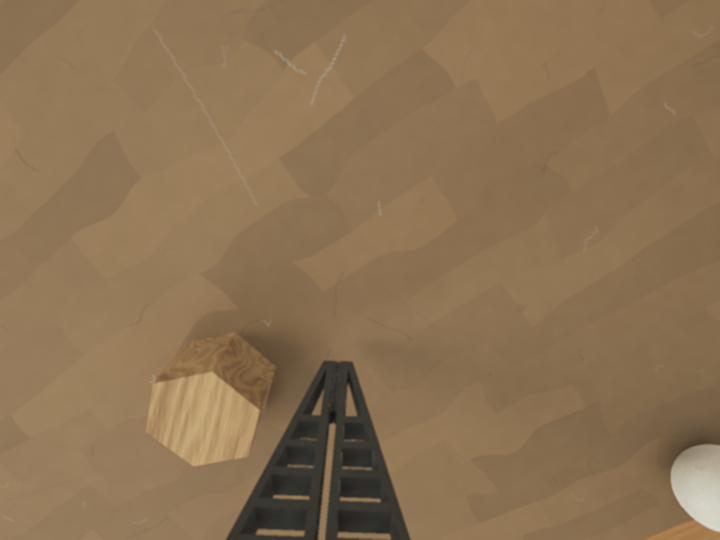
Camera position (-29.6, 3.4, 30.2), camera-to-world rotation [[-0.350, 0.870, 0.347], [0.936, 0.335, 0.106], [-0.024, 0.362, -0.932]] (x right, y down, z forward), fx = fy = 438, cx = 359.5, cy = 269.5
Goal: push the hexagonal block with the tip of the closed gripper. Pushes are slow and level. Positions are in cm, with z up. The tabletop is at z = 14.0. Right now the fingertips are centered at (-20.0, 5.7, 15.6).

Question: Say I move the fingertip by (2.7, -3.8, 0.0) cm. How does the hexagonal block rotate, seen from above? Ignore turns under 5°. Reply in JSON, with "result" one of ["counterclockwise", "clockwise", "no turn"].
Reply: {"result": "no turn"}
